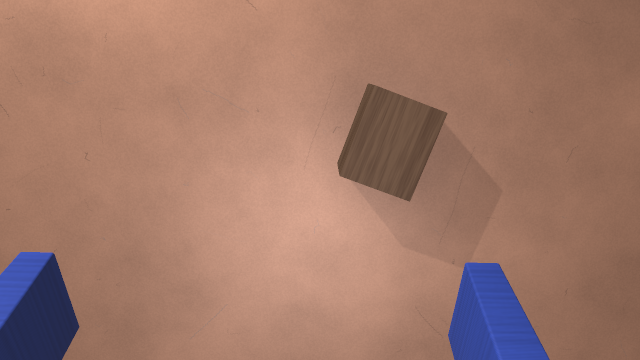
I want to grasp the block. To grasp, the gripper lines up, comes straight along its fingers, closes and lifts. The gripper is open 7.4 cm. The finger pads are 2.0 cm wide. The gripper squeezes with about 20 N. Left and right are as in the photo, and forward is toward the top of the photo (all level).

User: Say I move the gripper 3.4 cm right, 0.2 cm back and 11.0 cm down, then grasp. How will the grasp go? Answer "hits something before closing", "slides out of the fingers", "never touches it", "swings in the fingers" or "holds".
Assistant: holds

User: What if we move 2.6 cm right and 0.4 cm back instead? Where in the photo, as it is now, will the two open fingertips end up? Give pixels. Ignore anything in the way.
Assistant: [205, 313] and [589, 322]

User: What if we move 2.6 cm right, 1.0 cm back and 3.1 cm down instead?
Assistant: [235, 278] and [524, 285]
